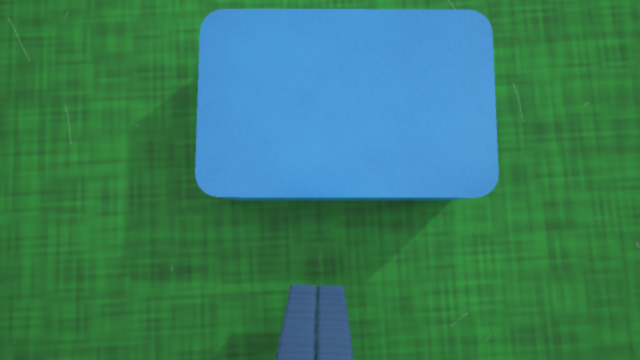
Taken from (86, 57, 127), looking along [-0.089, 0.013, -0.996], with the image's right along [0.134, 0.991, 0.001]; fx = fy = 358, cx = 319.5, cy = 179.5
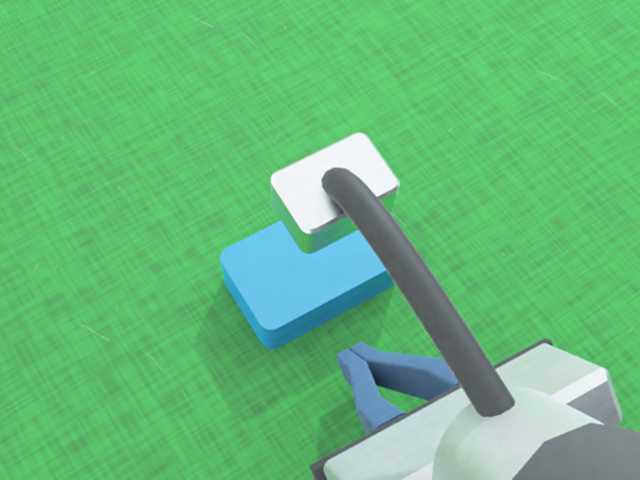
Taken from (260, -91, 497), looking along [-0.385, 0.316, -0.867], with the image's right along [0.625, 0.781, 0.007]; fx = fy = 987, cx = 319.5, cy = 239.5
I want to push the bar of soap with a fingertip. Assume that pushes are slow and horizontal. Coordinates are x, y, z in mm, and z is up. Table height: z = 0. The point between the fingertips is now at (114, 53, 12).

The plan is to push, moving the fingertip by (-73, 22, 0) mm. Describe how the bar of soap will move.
It slides along with almost no turn.

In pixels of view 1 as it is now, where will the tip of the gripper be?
(351, 69)

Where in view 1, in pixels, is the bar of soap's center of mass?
(343, 113)

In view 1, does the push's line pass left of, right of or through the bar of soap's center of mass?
Through it
